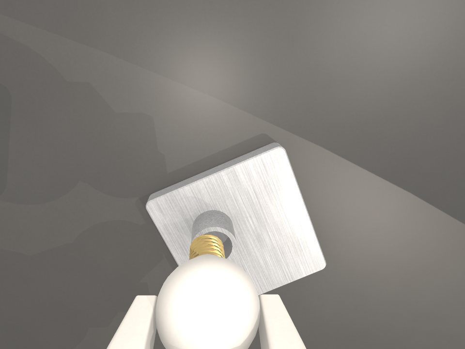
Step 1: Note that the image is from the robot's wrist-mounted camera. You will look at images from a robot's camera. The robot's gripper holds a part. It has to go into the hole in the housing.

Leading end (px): (206, 248)
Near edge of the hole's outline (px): (213, 231)
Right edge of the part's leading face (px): (223, 247)
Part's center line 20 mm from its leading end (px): (207, 288)
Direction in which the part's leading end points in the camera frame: [-0.09, -0.35, 0.93]
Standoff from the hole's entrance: 4.5 mm
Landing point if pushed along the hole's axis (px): (206, 241)

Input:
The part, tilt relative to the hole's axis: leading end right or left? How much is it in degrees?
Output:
0 degrees

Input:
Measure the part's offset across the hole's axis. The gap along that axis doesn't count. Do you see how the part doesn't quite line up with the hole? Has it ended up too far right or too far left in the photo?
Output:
It's ended up too far left.

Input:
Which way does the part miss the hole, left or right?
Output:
left

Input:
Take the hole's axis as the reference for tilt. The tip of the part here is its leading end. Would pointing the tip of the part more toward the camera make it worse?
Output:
Yes

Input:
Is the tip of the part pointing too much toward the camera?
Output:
Yes

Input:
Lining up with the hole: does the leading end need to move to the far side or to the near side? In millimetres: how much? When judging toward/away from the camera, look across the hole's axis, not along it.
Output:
2.7 mm to the far side

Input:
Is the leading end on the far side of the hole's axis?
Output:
No
